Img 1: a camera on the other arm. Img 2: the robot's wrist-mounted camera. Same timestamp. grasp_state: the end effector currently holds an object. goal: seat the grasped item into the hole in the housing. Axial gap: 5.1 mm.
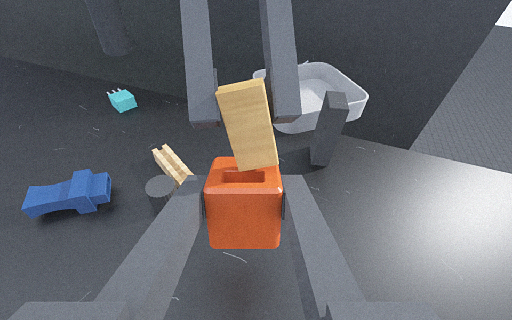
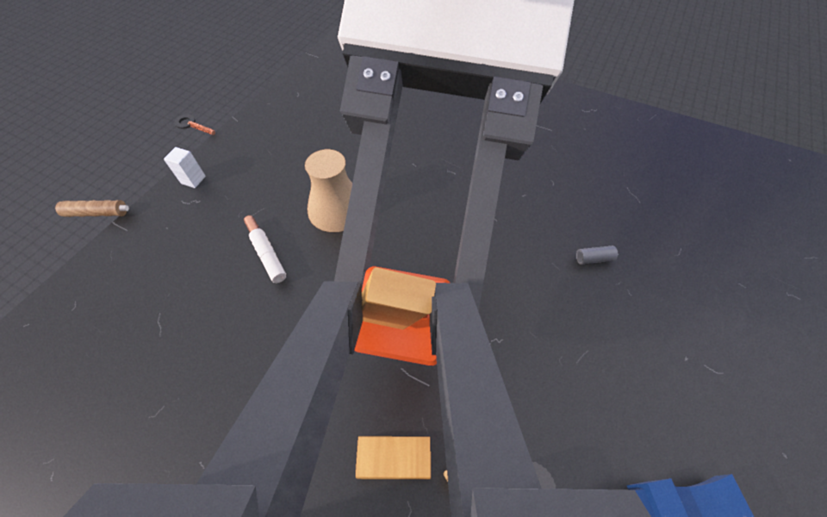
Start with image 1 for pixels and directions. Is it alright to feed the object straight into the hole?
Not yet. Swing the object's rear end 12° right and 6° to the far side, pivoting on its leading end. Shift the object 9 mm left and 7 mm to the near side. Then guide it straight in.
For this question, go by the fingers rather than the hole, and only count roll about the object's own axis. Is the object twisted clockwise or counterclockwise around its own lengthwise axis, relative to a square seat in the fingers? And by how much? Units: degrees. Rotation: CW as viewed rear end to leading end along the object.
9° clockwise
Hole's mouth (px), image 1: (243, 176)
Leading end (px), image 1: (258, 162)
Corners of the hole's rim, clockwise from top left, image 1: (223, 170), (263, 170), (264, 182), (220, 182)
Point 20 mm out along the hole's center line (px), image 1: (242, 142)
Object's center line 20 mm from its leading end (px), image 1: (250, 130)
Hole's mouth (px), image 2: (405, 301)
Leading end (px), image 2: (383, 311)
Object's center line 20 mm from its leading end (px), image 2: (390, 303)
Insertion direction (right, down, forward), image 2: [0.01, 0.22, 0.97]
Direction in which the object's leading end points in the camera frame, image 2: [-0.22, 0.29, 0.93]
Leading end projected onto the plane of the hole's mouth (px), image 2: (384, 312)
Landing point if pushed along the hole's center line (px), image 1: (258, 170)
